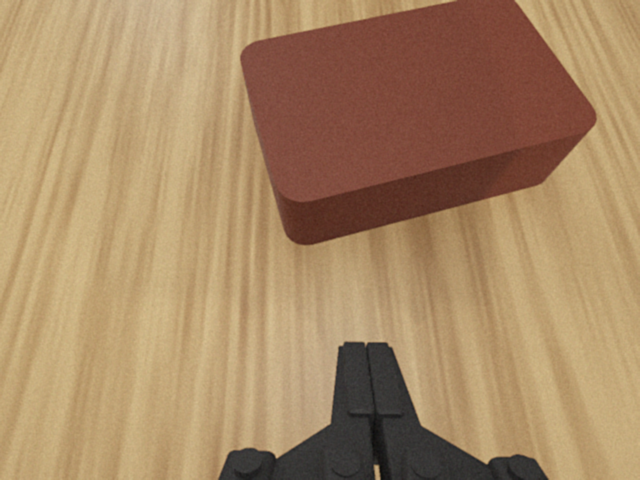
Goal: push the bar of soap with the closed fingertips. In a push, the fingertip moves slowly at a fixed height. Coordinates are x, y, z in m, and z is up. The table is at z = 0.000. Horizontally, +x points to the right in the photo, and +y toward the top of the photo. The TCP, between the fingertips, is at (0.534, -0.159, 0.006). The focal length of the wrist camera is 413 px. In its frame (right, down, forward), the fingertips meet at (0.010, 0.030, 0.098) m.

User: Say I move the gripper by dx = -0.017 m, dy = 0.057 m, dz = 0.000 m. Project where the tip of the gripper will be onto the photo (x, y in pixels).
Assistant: (298, 164)

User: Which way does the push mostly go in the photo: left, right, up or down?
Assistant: up

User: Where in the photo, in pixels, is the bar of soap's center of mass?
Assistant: (402, 115)

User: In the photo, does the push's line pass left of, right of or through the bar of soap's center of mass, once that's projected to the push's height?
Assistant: Left of it

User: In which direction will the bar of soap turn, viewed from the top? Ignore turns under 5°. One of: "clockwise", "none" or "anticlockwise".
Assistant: clockwise
